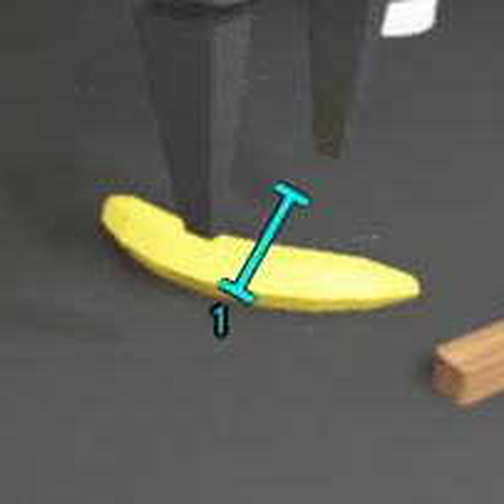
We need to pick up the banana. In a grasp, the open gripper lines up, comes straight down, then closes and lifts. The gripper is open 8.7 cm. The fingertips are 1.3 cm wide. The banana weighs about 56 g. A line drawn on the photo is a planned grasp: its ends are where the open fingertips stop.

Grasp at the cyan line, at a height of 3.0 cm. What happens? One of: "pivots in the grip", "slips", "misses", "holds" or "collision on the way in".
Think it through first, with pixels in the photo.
Open fingertips: [236, 291] and [291, 194]
Way in: clear.
Between the pads: nothing. They close 0.7 cm short of it.
Answer: misses
